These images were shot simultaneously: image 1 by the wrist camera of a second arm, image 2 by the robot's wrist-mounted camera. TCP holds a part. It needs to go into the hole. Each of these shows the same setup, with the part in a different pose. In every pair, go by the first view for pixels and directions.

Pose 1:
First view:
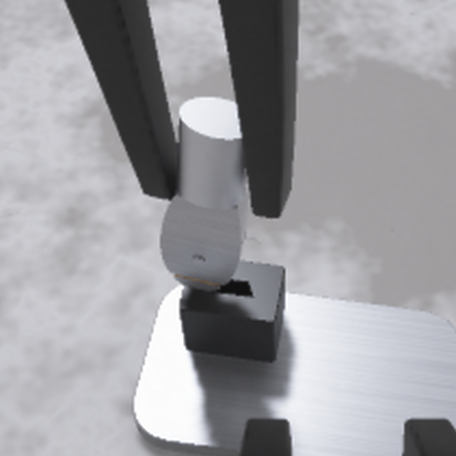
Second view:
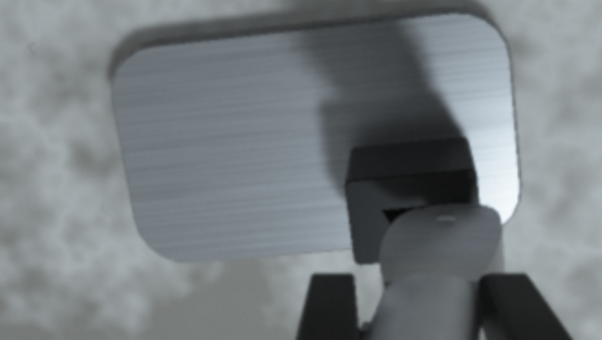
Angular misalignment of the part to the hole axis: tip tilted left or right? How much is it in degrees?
Left, 7 degrees
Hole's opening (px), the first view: (232, 287)

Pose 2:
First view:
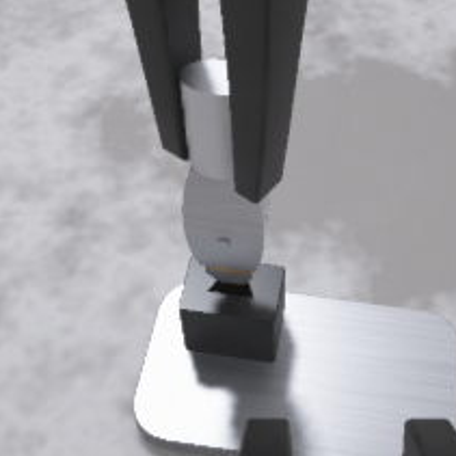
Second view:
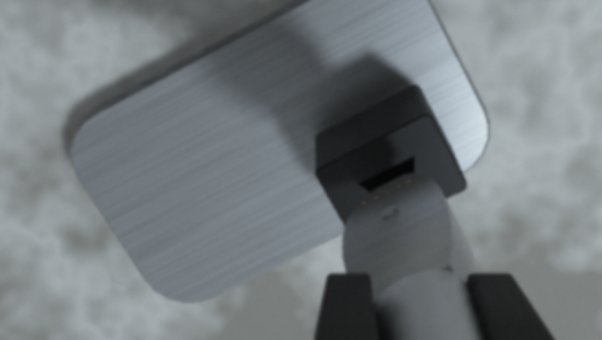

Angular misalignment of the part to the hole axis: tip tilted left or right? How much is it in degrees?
0 degrees
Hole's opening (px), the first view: (232, 287)

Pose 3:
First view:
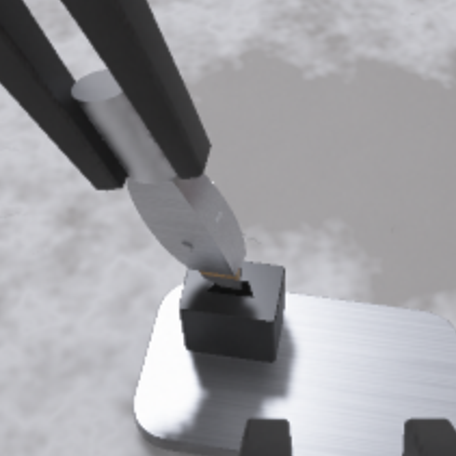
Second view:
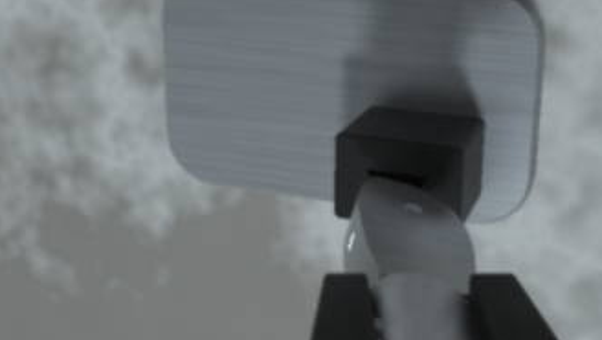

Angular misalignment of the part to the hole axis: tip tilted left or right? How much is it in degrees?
Right, 20 degrees
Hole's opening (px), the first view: (232, 287)

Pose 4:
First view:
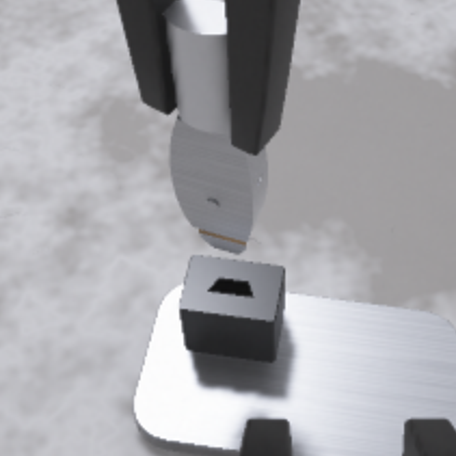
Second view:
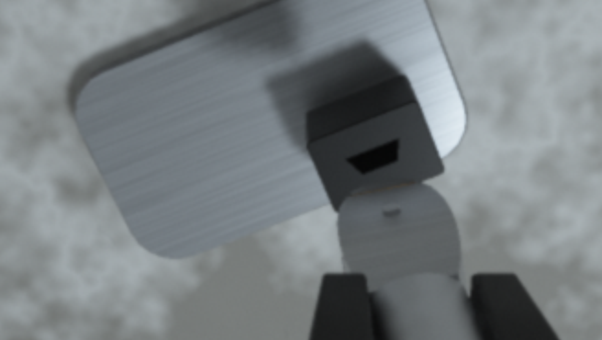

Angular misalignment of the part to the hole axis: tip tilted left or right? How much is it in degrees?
Right, 1 degree
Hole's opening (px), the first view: (232, 287)
